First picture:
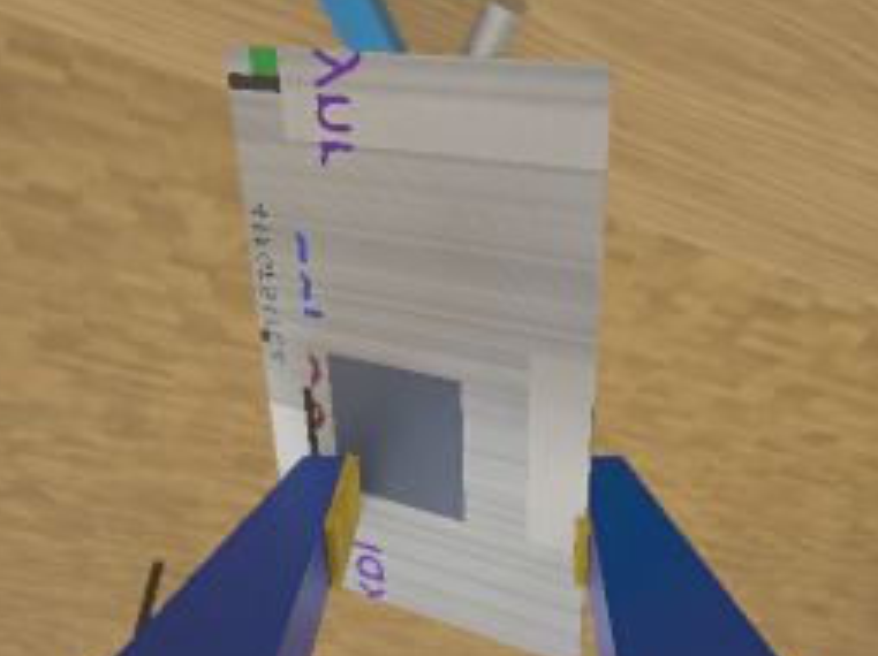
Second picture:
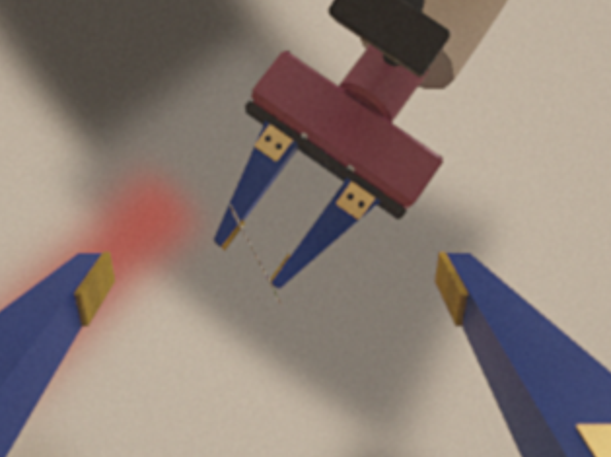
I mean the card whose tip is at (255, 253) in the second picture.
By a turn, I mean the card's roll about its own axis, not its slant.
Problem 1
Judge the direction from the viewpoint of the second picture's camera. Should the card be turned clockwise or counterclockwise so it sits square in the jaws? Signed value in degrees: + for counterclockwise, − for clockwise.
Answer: 26
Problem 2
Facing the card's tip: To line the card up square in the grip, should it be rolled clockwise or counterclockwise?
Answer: counterclockwise
